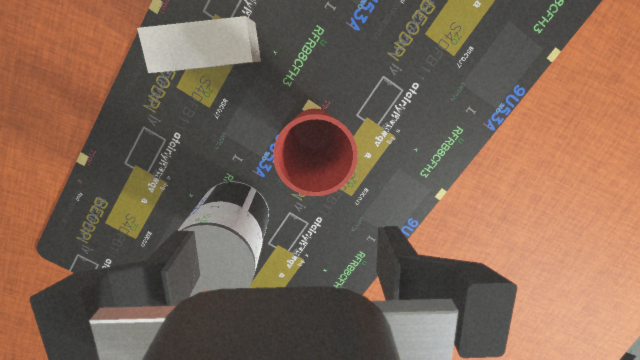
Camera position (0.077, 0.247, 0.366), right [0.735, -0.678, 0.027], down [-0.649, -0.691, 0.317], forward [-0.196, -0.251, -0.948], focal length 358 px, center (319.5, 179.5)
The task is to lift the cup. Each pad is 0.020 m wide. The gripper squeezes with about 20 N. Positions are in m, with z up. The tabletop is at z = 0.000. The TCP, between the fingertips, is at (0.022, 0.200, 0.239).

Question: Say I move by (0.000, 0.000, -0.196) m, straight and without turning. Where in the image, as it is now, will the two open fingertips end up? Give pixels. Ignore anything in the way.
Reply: (261, 143) and (338, 142)

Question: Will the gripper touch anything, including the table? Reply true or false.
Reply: true
